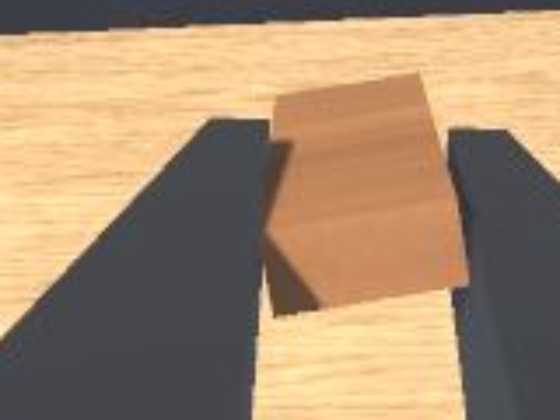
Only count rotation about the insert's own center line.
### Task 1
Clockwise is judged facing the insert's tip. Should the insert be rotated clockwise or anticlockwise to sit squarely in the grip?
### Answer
Anticlockwise
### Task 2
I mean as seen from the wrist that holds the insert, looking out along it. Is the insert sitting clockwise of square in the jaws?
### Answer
No
